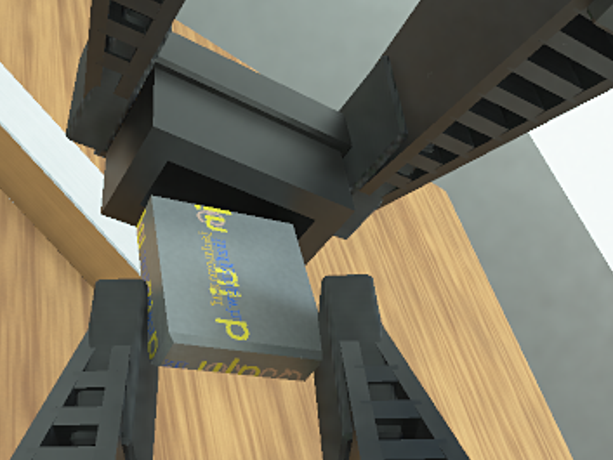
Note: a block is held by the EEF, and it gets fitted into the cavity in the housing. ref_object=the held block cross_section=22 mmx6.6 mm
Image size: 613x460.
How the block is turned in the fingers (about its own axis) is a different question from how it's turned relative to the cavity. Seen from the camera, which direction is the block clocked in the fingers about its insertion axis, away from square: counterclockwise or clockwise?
clockwise

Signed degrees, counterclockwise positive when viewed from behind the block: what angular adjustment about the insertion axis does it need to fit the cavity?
-6

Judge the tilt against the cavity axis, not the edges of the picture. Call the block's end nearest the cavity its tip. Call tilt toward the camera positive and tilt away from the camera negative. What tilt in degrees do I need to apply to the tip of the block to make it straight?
-3°

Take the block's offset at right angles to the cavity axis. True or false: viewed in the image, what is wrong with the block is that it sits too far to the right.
False

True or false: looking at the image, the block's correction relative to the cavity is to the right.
True

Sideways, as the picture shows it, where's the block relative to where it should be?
Too far left

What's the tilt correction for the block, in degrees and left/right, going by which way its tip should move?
6° right
